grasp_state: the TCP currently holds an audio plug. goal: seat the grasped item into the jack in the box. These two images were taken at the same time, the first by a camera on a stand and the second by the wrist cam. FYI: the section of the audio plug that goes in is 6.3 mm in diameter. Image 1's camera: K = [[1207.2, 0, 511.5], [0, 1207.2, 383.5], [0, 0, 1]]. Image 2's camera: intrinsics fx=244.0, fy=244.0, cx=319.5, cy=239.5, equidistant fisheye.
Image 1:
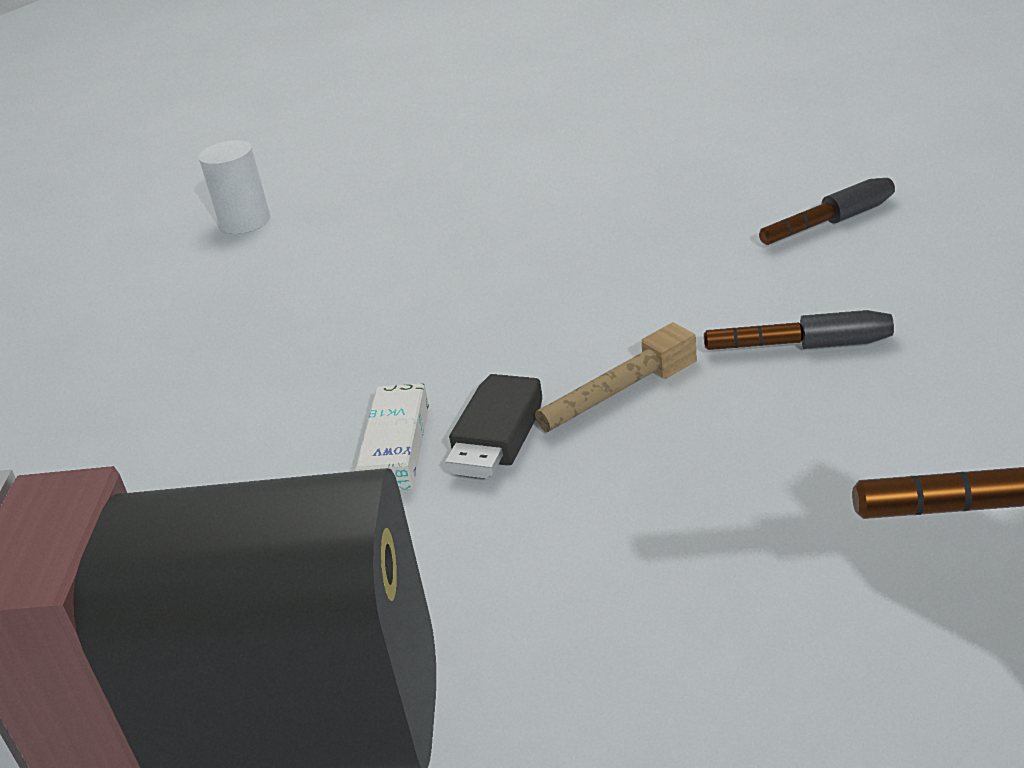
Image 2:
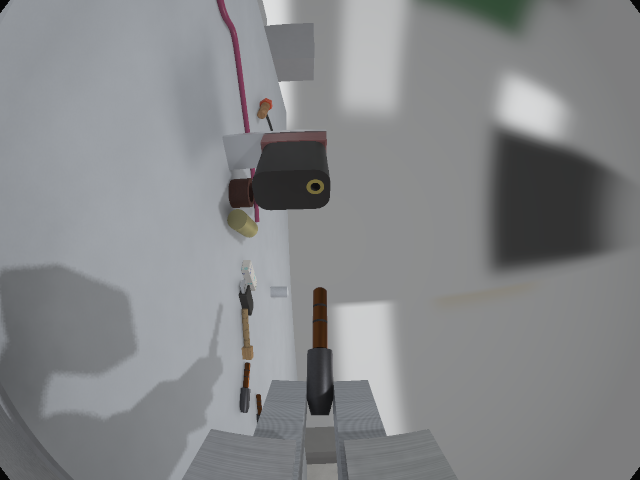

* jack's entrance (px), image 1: (388, 564)
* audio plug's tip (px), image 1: (855, 499)
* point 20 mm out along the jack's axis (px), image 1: (510, 553)
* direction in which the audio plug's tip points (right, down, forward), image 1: [-1.00, 0.08, 0.04]
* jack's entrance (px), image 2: (315, 186)
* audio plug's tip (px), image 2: (320, 289)
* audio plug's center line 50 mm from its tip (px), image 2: (320, 398)
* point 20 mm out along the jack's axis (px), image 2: (316, 205)
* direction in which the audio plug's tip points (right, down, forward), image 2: [0.00, -0.74, 0.67]
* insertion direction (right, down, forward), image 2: [-0.04, -0.72, 0.69]
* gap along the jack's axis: 76.3 mm
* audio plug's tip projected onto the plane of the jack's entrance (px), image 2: (315, 193)
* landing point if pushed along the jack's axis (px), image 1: (392, 541)
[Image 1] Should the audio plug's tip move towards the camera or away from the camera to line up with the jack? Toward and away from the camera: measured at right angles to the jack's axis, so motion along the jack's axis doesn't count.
towards
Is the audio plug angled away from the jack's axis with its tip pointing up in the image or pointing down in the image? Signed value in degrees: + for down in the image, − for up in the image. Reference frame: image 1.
-1
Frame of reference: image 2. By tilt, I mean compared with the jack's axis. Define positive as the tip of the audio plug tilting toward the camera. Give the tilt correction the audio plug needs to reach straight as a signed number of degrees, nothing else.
-2
